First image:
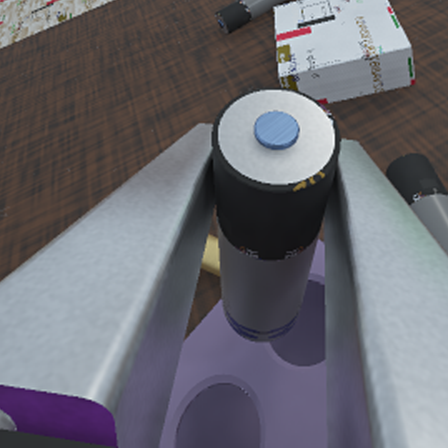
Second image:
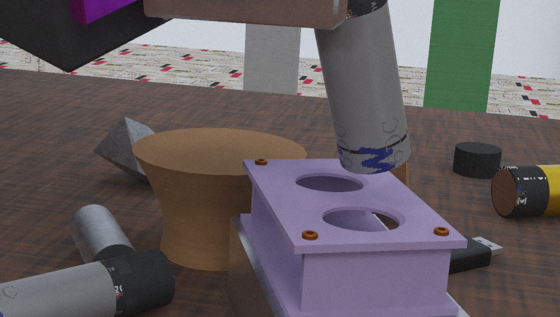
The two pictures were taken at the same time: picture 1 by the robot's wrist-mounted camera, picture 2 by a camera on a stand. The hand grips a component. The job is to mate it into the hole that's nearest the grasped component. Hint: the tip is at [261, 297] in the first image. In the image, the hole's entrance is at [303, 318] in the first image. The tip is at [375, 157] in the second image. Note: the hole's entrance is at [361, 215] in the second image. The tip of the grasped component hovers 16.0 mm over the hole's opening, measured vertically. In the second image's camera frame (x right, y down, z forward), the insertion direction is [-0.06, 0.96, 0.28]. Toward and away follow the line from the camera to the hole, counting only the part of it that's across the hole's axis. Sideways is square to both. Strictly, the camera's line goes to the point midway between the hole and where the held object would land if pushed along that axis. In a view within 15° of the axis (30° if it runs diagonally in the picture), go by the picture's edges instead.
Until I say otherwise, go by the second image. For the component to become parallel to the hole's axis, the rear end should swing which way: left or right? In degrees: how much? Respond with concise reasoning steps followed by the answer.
Tip at [375, 157]
30 mm back along its center line: [359, 63]
If it were straight, that would be at [384, 56]
The difference has a component of 24.6 px left
At about 3.56 px/mm, that's 24.6 / 3.56 = 6.9 mm
Its rear end leans asin(6.9 / 30) = 13° that way, so its tip points right
=> right, 13 deg
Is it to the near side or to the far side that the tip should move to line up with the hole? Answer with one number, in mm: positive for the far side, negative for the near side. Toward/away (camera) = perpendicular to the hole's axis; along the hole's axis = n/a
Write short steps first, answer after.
The second image: tip at [375, 157], hole at [361, 215]
The first image: tip at [261, 297], hole at [303, 318]
Let g be the gap along the axis, d the offset away from the second image's camera, and s the offset to the right in the second image
s ≈ 2.7 mm
In the second image it looks 17.5 mm out along the axis: 0.94 g + 0.33 d = 17.5
In the first image it looks -7.5 mm across the axis (right is positive): -1.0 d - 0.04 s = -7.5
Solving: g = 16.0 mm, d = 7.4 mm
=> -7.4
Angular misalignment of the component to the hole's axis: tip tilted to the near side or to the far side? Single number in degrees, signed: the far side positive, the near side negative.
+13
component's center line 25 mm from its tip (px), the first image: [265, 255]
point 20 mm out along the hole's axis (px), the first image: [286, 282]
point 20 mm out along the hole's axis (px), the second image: [366, 149]
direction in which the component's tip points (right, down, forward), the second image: [0.20, 0.87, 0.46]
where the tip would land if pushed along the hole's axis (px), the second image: [370, 208]
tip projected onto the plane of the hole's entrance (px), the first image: [276, 324]
